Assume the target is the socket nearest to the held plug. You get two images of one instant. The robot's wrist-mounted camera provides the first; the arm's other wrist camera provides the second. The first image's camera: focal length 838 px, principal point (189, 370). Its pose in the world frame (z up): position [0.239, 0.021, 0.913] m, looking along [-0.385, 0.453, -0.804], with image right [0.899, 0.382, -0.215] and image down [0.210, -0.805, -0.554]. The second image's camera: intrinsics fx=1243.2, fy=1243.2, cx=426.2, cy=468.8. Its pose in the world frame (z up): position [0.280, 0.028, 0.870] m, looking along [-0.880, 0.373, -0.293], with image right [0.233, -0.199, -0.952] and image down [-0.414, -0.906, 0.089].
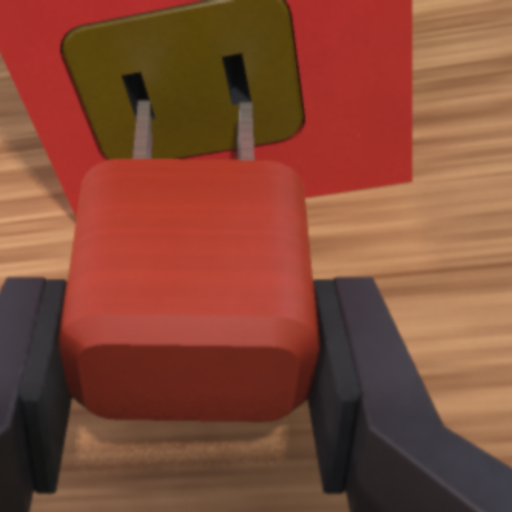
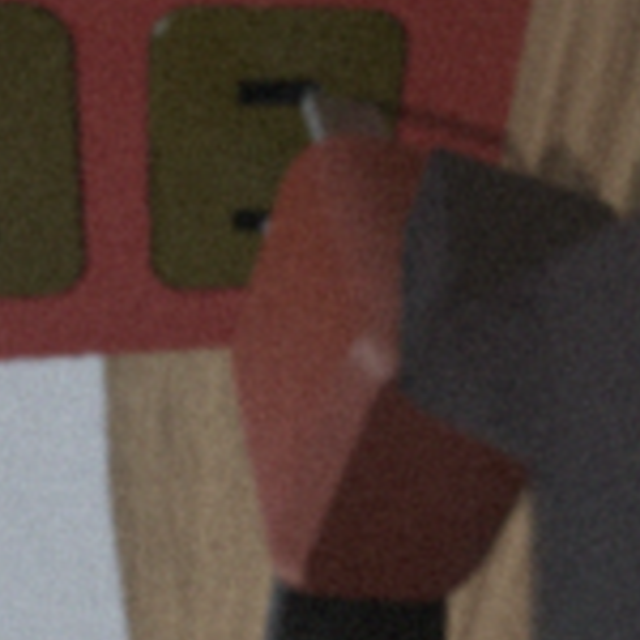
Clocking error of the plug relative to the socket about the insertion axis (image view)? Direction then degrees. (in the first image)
CW 12 deg

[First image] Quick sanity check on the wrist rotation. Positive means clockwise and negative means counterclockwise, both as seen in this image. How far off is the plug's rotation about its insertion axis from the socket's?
12°

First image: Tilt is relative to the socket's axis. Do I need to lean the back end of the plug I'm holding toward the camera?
No.

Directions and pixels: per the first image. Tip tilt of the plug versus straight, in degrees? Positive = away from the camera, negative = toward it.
+2°

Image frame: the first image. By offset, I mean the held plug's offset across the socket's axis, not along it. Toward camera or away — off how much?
3 mm away from the camera.

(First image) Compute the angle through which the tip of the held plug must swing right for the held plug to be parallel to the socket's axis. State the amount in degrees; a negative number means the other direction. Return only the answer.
-1

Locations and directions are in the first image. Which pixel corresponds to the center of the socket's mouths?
(187, 88)

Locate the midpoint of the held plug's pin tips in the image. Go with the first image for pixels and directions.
(194, 121)

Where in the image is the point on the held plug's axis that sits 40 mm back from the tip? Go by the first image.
(188, 371)

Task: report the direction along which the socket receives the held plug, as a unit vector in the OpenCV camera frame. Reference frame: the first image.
[0.01, -0.82, 0.57]

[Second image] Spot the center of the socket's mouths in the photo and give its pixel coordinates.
(275, 159)

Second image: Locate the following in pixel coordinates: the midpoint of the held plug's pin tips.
(318, 168)

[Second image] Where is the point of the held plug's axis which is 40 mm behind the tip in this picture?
(421, 474)

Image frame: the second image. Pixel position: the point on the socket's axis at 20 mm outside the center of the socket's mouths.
(324, 288)

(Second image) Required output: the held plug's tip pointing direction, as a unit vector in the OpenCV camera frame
[-0.23, -0.68, 0.69]

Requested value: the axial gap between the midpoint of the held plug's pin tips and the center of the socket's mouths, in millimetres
2 mm

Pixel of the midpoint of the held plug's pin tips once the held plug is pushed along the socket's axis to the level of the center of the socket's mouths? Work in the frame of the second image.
(313, 156)

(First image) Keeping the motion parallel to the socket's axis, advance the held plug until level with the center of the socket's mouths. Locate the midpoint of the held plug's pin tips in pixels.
(194, 110)

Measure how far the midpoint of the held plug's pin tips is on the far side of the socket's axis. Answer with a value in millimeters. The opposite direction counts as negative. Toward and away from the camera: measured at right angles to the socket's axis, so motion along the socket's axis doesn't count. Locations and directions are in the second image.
1

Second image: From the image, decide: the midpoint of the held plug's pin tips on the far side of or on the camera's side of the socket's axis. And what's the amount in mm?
Far side, 1 mm

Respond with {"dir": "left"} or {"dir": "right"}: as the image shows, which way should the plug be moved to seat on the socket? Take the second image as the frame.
{"dir": "left"}
